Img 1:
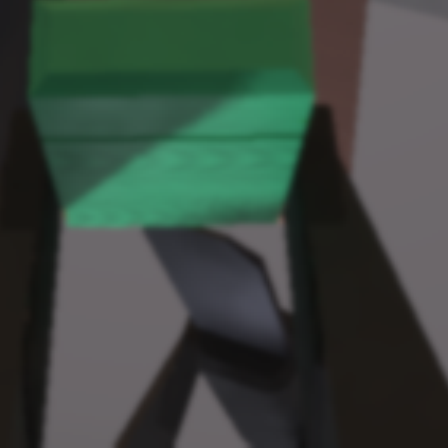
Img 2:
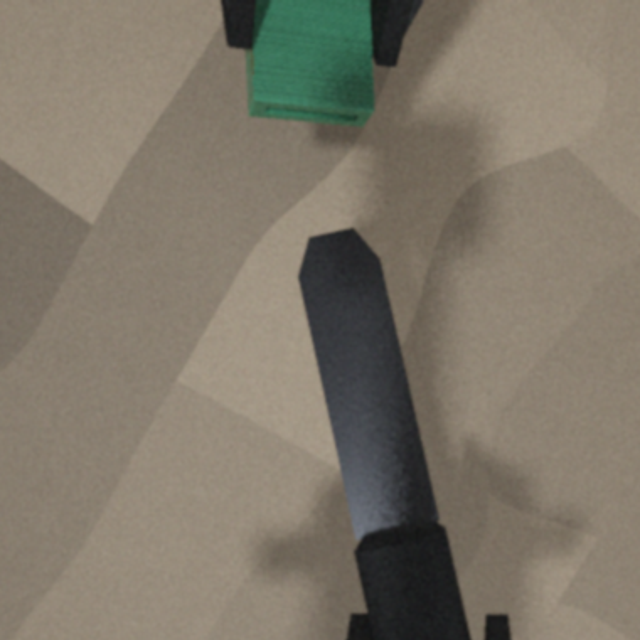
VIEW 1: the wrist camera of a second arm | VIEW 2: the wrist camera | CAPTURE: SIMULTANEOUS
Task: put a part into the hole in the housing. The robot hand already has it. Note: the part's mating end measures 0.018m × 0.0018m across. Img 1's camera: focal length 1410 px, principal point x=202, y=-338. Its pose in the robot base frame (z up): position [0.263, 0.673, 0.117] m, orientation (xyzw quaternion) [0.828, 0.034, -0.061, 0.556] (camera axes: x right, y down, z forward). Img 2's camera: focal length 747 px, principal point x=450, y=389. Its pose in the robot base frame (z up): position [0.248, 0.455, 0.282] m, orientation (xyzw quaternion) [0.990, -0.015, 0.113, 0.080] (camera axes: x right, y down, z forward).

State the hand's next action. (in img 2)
Swing the part's rear end 9° left and 3° away from the camera, pivoting on its tip. Roll it 20° clockwise, as seen from its rear end. Move the part 3 mm left and 1 mm towards the camera. Then push it straight in.

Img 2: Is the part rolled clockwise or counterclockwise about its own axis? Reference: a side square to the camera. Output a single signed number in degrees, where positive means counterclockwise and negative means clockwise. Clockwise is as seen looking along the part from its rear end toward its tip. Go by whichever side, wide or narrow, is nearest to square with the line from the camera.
4
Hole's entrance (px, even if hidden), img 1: x=172, y=187
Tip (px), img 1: x=194, y=227
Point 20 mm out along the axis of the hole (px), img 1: x=172, y=221
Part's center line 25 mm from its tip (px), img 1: x=216, y=275
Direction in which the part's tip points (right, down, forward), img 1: [-0.13, -0.61, -0.78]
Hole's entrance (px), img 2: x=312, y=114
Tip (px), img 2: x=331, y=232
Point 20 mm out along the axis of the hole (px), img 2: x=316, y=207
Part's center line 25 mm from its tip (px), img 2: x=356, y=345
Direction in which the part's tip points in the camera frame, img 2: [-0.23, -0.97, 0.05]
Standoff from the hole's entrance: 25 mm
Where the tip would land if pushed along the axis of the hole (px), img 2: x=325, y=116
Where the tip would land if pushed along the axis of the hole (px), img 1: x=196, y=184

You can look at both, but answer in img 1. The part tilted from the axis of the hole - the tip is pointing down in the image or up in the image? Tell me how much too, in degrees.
5° up
